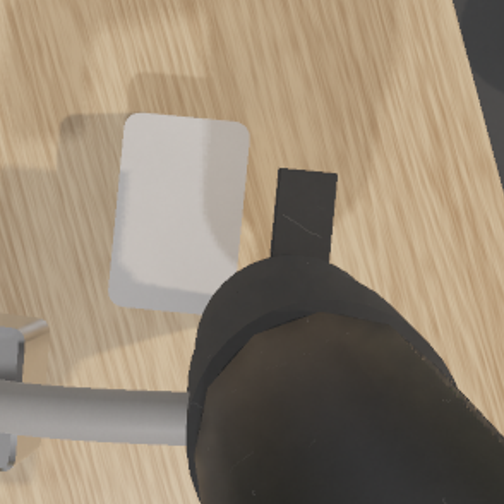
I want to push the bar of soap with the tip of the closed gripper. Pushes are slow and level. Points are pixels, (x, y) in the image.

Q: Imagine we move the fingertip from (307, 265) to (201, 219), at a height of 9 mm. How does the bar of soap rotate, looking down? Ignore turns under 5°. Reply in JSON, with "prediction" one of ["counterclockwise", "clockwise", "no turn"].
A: {"prediction": "no turn"}
